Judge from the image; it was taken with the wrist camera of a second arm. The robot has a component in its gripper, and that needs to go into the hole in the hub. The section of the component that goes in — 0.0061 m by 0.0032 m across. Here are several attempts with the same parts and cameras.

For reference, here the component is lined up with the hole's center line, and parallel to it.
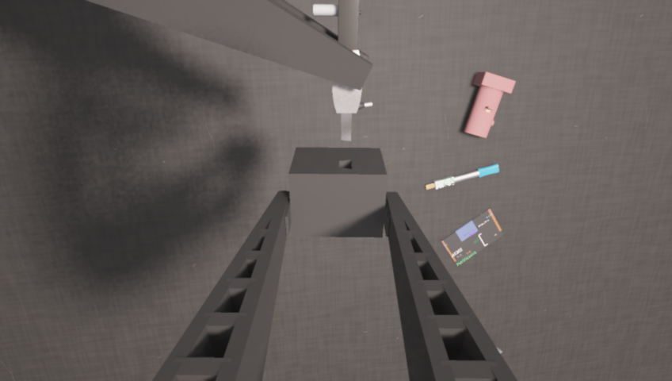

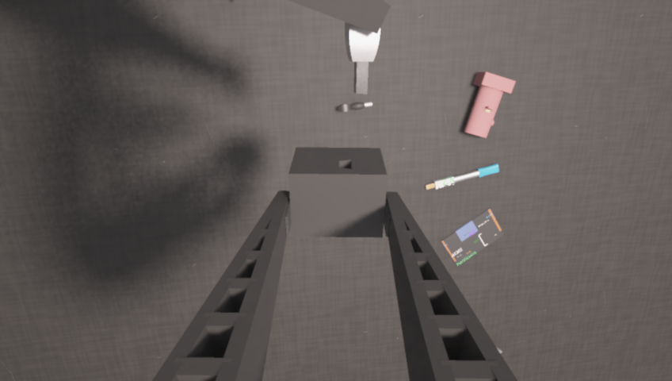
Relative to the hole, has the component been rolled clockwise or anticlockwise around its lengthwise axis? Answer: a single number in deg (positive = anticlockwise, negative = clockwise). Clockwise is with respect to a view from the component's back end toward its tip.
8
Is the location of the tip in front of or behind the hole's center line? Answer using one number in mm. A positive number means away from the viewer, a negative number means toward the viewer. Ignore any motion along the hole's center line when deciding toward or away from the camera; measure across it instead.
-1
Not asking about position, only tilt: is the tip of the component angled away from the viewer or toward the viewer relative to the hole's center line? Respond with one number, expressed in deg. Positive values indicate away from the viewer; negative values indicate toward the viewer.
-8
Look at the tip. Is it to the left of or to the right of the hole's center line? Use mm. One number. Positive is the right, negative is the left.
4
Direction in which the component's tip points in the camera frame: [-0.01, 0.94, 0.35]

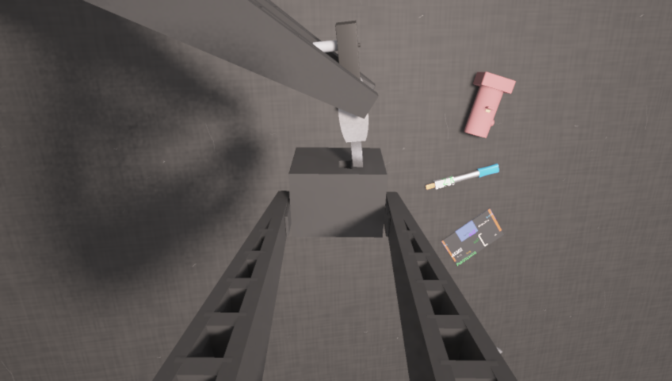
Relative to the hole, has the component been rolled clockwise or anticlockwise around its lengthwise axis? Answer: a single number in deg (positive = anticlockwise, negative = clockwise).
-2
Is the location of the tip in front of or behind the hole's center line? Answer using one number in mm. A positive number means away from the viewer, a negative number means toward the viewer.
-2
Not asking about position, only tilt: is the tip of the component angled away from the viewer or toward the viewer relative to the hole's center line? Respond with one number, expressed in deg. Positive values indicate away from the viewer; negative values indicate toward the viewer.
2
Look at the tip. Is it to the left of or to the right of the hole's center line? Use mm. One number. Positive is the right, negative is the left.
4
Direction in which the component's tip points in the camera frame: [0.11, 0.86, 0.49]

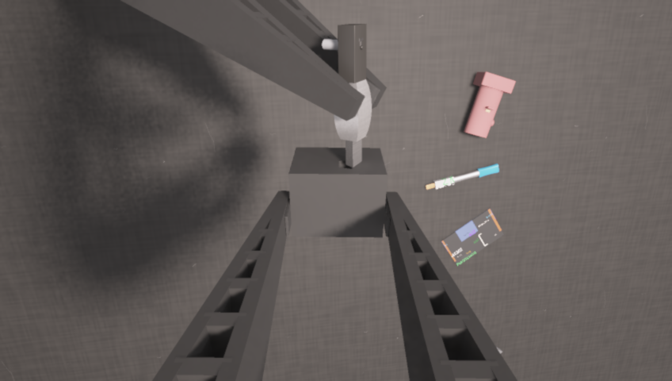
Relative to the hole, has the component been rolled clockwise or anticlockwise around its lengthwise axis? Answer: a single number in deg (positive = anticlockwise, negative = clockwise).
-31
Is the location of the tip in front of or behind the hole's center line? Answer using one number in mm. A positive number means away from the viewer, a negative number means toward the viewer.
0
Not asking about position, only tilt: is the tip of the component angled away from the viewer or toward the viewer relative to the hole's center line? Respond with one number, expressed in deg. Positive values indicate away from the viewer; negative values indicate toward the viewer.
-1
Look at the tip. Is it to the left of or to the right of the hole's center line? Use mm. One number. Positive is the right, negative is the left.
3
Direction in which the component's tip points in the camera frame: [0.03, 0.89, 0.45]

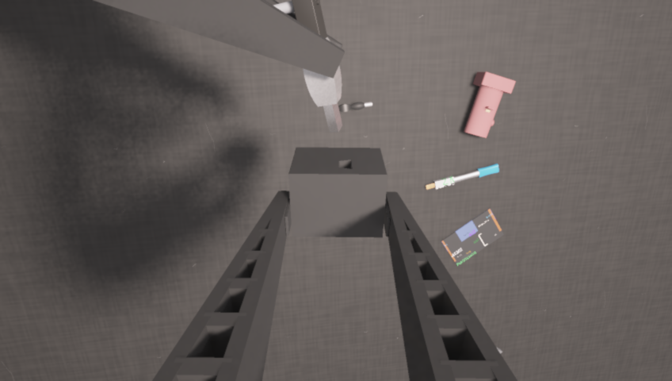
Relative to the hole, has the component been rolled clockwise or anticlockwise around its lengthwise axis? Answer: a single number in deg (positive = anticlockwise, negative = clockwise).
-13
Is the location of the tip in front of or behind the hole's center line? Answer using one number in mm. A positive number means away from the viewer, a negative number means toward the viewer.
0
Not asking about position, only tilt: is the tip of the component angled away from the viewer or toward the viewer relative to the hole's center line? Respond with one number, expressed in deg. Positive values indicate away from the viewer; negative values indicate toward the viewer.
1
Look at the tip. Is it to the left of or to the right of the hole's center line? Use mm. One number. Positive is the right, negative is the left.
-3
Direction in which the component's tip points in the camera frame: [0.22, 0.86, 0.47]

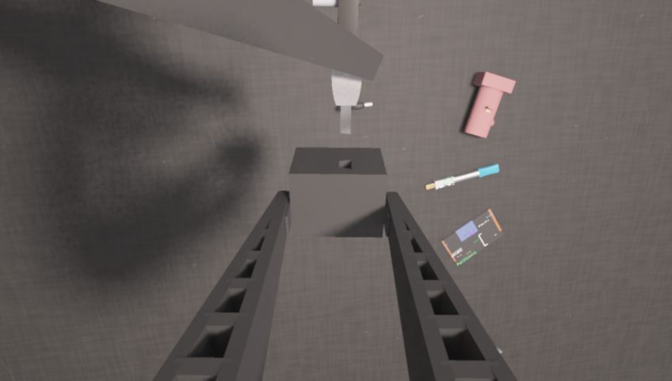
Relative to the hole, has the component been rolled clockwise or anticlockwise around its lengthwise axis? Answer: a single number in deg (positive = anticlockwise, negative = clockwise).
0
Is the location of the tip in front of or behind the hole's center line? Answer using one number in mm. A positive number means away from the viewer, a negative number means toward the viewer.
0
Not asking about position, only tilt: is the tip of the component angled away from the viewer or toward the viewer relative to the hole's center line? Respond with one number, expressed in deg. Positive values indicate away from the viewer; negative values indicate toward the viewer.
0
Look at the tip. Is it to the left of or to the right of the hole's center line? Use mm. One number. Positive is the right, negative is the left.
0
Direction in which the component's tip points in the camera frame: [-0.01, 0.88, 0.47]

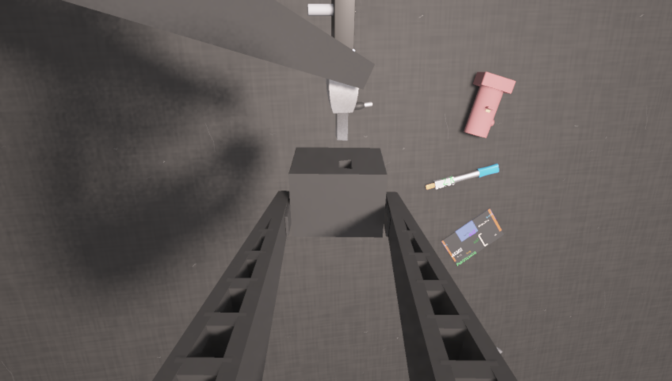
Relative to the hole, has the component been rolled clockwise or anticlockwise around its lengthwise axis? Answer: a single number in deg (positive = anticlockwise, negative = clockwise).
8
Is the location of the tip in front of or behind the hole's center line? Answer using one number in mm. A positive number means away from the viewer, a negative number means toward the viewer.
0
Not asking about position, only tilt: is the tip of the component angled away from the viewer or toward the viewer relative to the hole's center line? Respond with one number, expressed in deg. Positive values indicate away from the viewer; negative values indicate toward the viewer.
0
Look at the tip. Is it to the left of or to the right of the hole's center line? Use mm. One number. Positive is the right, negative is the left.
-2
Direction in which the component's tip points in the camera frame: [-0.01, 0.88, 0.47]
